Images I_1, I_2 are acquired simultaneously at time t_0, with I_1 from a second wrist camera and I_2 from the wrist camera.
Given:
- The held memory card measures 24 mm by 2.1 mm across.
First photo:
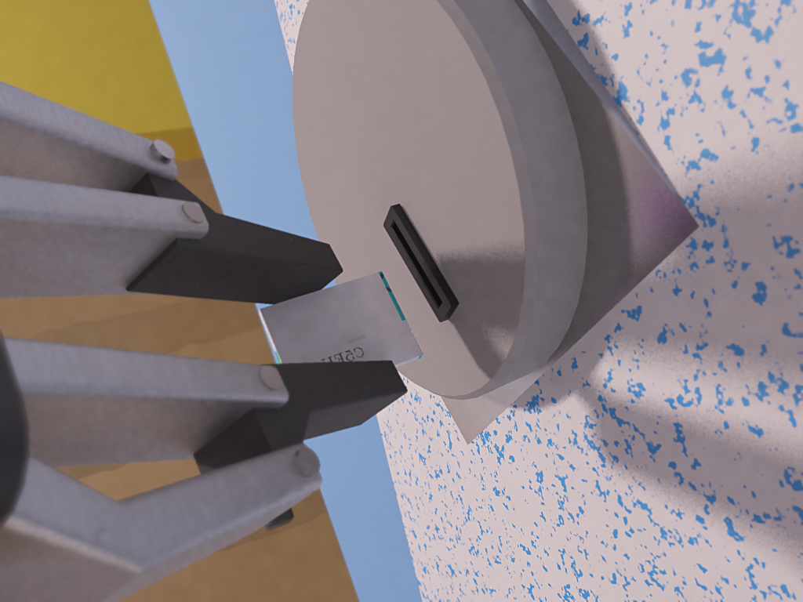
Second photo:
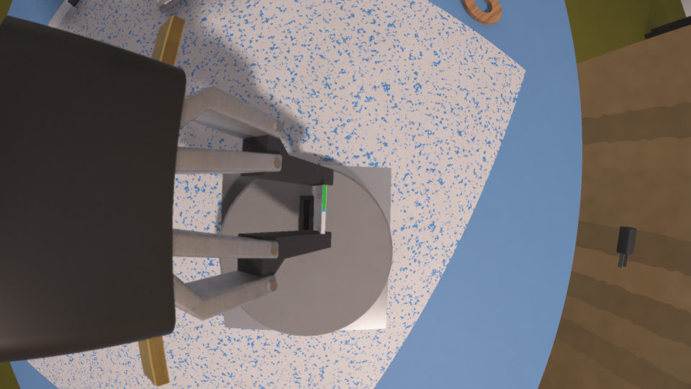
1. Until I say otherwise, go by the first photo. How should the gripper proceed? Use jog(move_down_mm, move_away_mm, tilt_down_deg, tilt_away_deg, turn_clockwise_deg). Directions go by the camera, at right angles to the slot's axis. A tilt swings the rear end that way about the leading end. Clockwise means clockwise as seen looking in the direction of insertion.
jog(-10.5, -1.8, 1, -5, -1)
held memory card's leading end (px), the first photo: x=401, y=313
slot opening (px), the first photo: x=415, y=263
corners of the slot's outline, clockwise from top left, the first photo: x=393, y=221, x=441, y=301, x=437, y=307, x=390, y=227
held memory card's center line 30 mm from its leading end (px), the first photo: x=285, y=352
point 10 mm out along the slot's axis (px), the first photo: x=380, y=275
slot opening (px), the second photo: x=306, y=220
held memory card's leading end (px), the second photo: x=316, y=206
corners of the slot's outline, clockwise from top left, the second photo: x=304, y=200, x=309, y=200, x=308, y=240, x=303, y=240
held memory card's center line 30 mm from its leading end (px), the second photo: x=323, y=209
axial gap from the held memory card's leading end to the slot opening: 7.2 mm
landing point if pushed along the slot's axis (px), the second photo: x=316, y=206
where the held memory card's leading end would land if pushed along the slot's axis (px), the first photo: x=426, y=304

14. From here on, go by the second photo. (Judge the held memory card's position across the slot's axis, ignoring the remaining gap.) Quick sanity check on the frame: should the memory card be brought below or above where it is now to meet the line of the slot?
Below

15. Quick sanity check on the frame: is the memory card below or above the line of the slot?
Above
